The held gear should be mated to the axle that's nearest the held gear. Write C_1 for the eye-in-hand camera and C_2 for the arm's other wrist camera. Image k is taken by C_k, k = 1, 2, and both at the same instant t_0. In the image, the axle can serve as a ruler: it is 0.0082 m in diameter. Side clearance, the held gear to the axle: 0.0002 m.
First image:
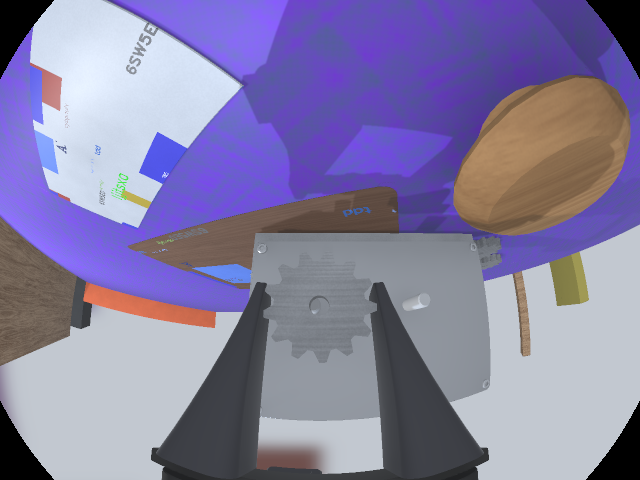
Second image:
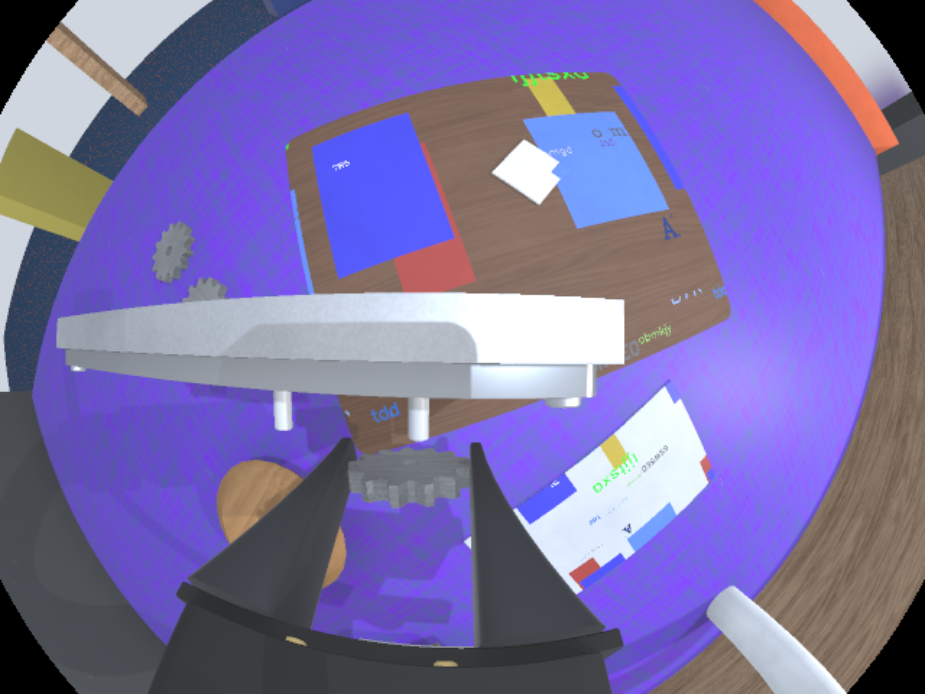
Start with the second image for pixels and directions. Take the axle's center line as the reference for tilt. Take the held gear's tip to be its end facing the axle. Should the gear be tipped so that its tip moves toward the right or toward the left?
Its tip should move toward the right.
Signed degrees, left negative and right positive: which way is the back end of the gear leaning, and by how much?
+2°
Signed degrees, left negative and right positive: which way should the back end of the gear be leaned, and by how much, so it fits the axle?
-2°
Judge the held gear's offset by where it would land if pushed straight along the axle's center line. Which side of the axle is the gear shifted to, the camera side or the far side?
The camera side, 2 mm.
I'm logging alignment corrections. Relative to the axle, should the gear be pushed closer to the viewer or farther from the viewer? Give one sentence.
It should be pushed farther from the viewer.
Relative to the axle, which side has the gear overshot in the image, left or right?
Left
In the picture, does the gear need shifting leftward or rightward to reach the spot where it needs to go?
It needs shifting rightward.
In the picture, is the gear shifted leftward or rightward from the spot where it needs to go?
It's shifted leftward.
